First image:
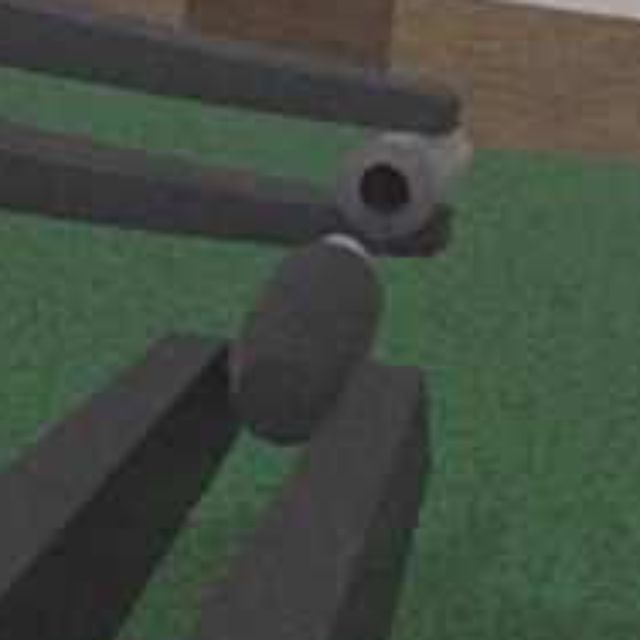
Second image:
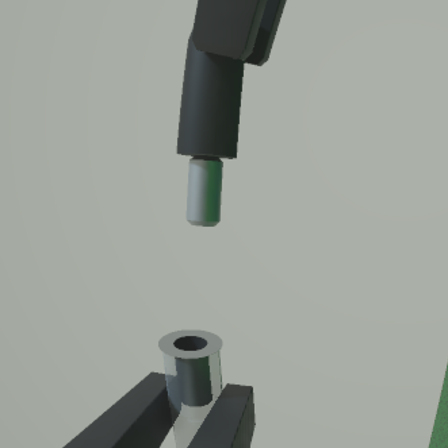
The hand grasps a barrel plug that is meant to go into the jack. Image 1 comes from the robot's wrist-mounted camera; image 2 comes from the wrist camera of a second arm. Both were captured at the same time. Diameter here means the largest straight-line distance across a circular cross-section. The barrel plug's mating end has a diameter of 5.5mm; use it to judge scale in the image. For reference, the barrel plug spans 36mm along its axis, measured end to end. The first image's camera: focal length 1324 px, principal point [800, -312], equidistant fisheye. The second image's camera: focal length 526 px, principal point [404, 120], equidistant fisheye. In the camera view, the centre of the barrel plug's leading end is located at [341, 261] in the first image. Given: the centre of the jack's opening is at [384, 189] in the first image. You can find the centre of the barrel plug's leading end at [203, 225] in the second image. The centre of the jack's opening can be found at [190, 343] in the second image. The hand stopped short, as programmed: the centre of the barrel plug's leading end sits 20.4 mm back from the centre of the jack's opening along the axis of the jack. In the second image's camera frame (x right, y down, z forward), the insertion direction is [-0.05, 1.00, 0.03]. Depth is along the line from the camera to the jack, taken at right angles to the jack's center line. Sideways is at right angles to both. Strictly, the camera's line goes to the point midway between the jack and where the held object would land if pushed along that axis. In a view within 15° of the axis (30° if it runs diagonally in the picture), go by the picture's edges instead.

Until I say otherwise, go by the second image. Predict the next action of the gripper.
Tilt the barrel plug's rear end 3° to the left and 10° nearer to the camera, pivoting on its tip. Shift the barrel plug 3.1 mm to the left. Then push it straight in.

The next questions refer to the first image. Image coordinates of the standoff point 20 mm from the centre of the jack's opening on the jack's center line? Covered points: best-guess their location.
[328, 230]

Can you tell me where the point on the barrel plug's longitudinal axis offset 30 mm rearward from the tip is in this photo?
[294, 371]

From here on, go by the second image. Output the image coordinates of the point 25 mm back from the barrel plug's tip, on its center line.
[214, 69]

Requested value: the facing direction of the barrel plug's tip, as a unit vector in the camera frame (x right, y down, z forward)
[-0.04, 0.99, -0.15]

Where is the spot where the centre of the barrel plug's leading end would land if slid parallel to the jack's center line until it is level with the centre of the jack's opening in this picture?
[208, 342]

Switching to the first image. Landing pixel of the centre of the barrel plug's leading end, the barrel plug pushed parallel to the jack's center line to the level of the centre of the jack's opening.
[396, 215]

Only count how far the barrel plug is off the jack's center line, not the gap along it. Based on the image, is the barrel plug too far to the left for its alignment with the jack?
No

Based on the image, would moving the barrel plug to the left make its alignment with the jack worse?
No
